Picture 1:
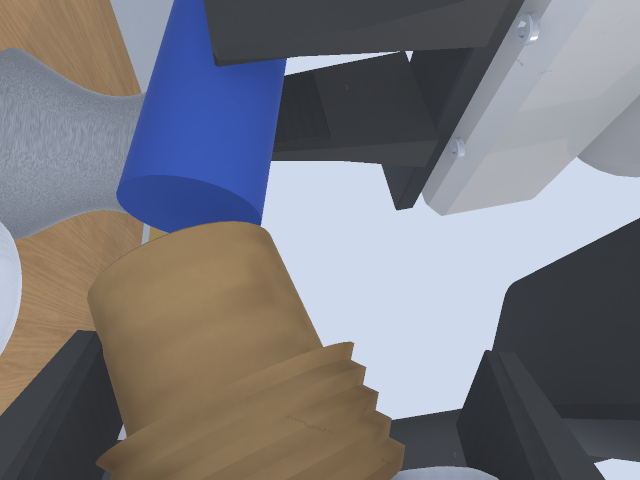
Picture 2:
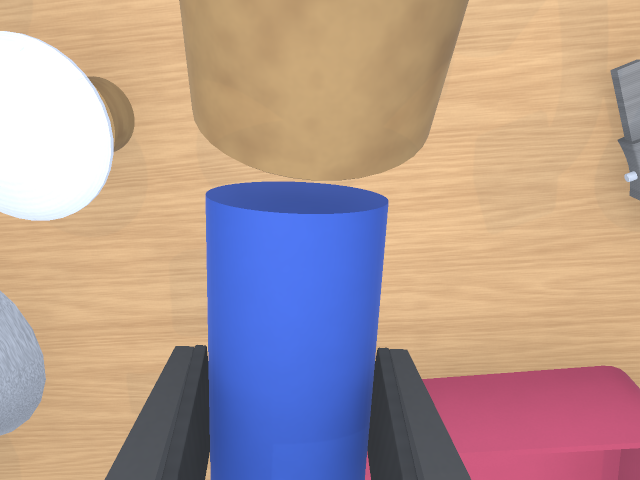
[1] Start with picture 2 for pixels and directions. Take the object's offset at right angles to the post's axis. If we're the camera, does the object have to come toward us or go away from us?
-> away from us
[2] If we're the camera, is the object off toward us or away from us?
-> toward us
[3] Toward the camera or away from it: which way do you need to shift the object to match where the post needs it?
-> Away
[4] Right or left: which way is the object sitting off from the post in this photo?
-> right
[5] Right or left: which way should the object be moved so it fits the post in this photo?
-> left
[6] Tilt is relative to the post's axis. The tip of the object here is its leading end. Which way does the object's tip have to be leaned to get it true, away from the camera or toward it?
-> Toward
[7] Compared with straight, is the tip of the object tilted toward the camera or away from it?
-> The tip is tilted 30.6° away from the camera.
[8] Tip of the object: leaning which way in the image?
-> Left
